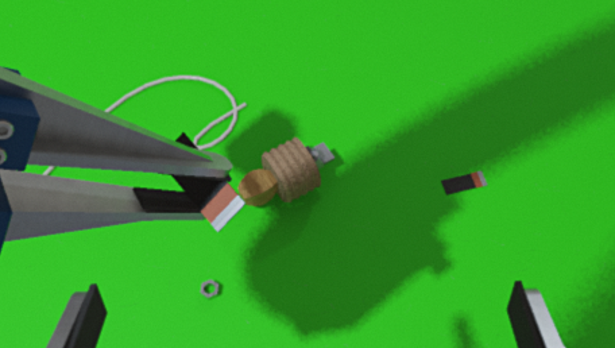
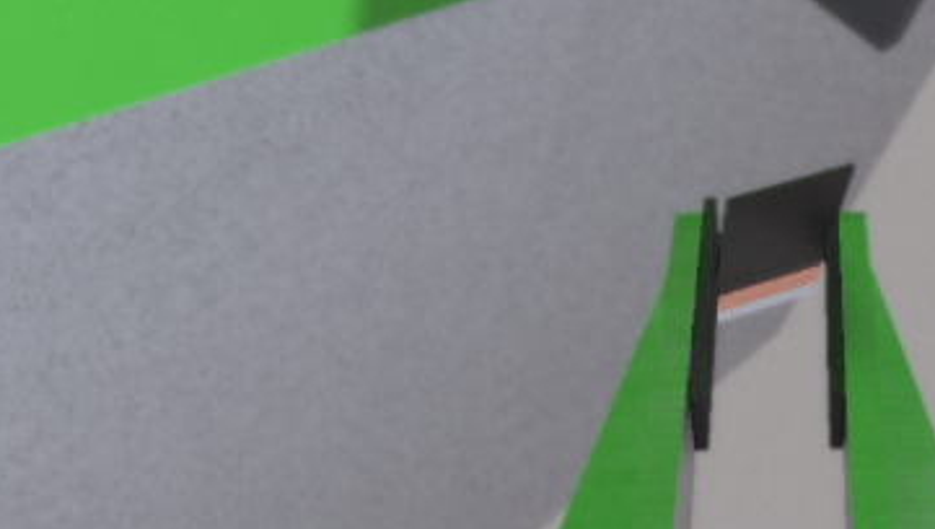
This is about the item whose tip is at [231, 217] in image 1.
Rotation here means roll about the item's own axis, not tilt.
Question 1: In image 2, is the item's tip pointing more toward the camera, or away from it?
away

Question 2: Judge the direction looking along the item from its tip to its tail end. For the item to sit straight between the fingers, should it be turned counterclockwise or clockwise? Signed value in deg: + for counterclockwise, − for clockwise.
20
